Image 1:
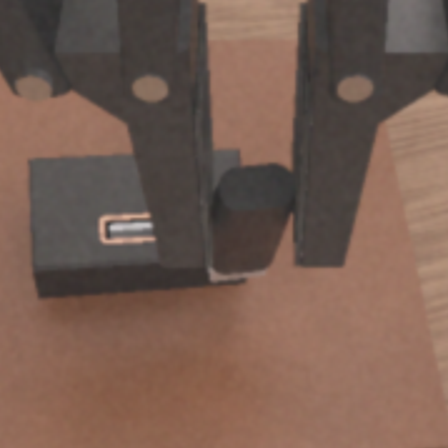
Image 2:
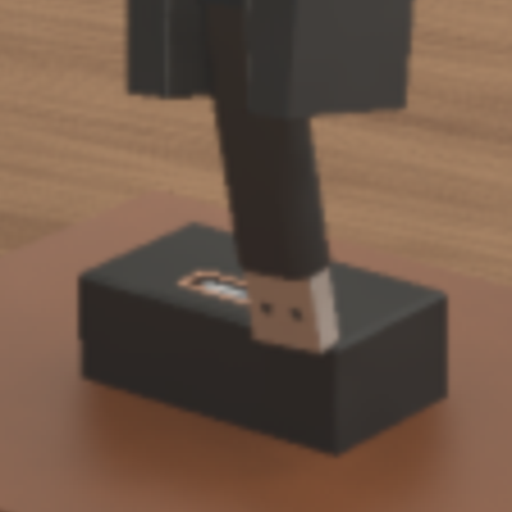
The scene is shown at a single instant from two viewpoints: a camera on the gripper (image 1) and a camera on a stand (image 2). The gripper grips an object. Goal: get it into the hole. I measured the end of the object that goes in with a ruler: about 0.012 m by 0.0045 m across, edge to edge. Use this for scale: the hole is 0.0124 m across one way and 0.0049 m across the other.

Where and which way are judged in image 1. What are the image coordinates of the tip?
[236, 268]

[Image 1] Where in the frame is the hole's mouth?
[132, 228]

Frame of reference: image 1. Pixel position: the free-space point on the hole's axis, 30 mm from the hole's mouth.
[134, 161]

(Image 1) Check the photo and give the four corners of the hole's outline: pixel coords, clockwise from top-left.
[103, 220], [159, 216], [161, 236], [104, 240]

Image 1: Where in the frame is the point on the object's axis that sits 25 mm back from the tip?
[245, 236]

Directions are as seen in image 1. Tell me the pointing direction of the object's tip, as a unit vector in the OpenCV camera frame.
[-0.08, 0.28, 0.96]

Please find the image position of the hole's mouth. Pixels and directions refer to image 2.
[227, 287]

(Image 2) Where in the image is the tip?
[296, 340]

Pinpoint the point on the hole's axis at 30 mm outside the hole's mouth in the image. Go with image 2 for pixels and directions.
[225, 95]

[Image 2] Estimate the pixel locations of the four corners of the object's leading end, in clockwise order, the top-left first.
[253, 340], [271, 326], [339, 340], [321, 354]

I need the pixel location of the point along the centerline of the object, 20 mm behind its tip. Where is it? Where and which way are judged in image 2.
[277, 214]

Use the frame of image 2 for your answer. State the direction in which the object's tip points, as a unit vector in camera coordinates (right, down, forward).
[0.13, 0.86, 0.49]

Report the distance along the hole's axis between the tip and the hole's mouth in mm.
0.9 mm

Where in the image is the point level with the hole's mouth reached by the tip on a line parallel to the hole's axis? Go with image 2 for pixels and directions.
[296, 346]

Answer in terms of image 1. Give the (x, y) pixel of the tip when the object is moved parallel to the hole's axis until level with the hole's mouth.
[236, 270]

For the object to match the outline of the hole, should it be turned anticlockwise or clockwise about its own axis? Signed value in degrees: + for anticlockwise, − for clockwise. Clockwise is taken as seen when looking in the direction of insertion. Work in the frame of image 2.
-1

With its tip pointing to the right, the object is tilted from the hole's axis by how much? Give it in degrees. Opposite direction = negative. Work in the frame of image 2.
8

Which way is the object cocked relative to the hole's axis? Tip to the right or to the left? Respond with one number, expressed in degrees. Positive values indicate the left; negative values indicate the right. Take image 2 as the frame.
-8

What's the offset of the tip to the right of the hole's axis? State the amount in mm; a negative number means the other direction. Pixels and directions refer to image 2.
10.0

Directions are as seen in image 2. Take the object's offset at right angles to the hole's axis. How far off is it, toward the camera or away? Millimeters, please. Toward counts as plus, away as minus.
+22.5 mm

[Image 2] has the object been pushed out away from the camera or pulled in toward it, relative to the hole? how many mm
pulled in toward the camera, 22.5 mm

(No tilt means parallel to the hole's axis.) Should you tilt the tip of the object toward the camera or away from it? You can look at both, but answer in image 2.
toward

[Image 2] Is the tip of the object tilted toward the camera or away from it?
away
